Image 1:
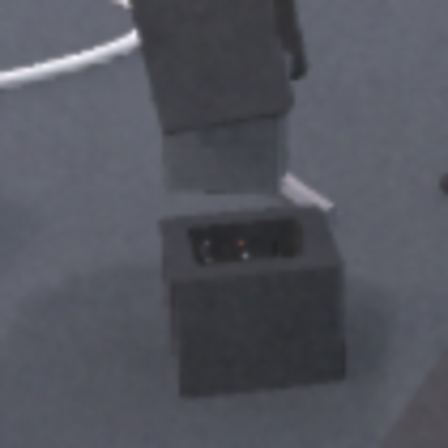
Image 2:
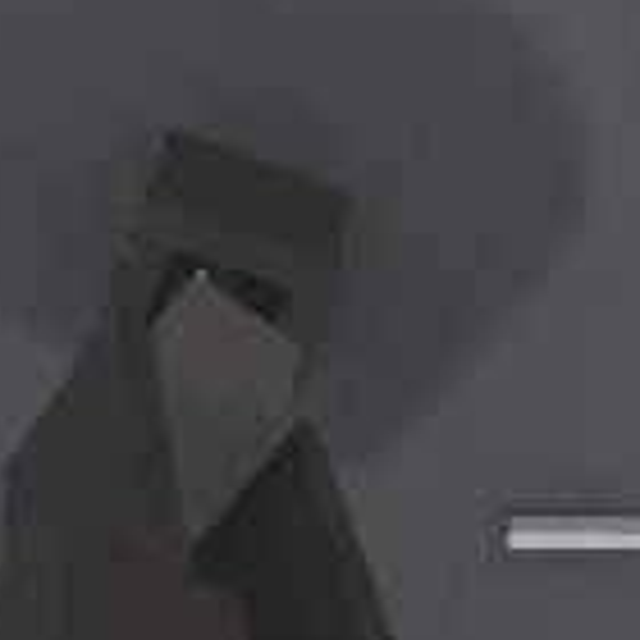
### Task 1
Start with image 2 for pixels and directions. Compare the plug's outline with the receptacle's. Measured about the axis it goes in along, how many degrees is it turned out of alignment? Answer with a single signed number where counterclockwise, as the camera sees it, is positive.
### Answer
-15 degrees
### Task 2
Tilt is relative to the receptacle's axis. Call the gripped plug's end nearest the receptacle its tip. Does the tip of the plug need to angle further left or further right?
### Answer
Further left
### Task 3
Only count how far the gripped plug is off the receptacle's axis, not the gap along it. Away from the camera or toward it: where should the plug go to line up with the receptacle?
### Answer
Away from it
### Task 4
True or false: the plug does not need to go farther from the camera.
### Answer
False
